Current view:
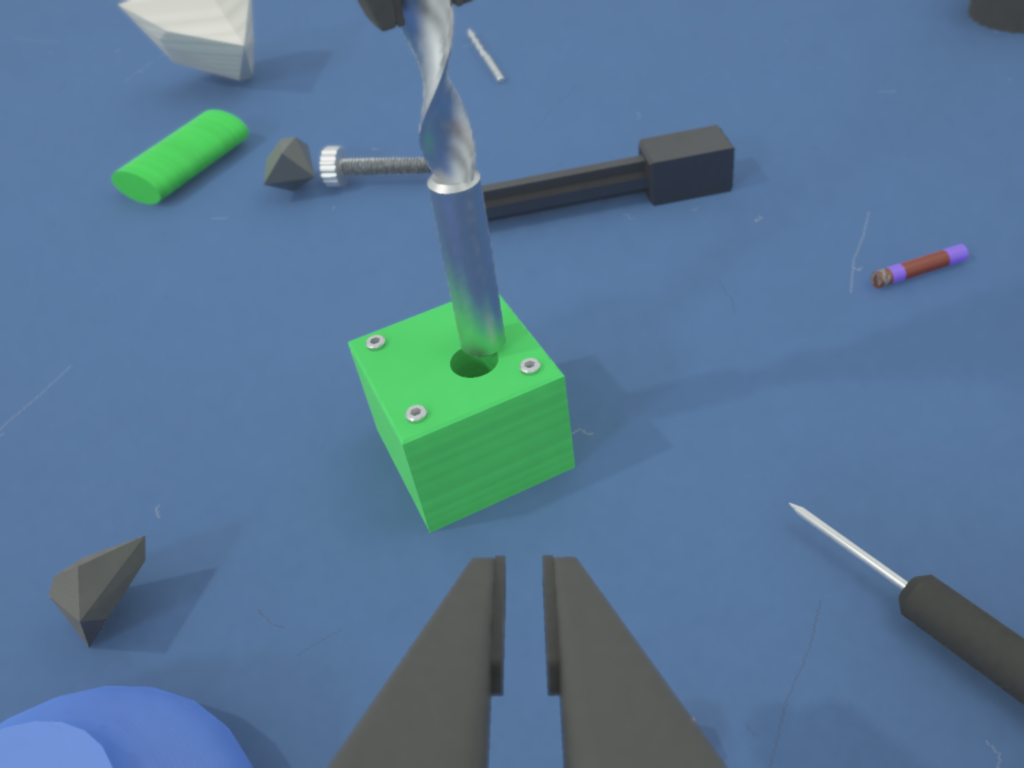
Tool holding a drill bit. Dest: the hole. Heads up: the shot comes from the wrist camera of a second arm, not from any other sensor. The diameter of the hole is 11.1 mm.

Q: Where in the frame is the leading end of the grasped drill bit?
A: [483, 344]

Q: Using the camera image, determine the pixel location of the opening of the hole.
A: [474, 360]

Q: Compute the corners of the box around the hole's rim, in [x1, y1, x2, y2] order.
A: [449, 344, 498, 377]

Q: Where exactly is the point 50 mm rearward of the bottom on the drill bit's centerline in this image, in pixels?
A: [446, 141]

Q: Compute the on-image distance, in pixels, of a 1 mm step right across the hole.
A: 4.5

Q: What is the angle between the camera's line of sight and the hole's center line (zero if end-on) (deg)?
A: 49°

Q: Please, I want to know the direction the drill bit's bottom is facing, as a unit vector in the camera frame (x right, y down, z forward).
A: [0.12, 0.74, 0.66]

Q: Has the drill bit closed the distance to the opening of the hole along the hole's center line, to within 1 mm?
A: yes

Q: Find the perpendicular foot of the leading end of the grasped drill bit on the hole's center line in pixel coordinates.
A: [474, 359]

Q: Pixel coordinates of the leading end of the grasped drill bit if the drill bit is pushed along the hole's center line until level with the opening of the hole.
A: [483, 345]

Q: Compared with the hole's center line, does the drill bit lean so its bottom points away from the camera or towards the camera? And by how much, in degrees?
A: towards, 2°

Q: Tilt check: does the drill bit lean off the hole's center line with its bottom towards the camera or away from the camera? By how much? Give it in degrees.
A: towards, 2°

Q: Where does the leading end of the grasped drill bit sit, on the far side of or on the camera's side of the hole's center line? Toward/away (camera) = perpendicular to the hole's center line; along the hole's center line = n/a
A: far side

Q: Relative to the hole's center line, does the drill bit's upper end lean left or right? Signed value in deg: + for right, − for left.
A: 1

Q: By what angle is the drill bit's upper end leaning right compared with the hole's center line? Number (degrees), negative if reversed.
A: 1
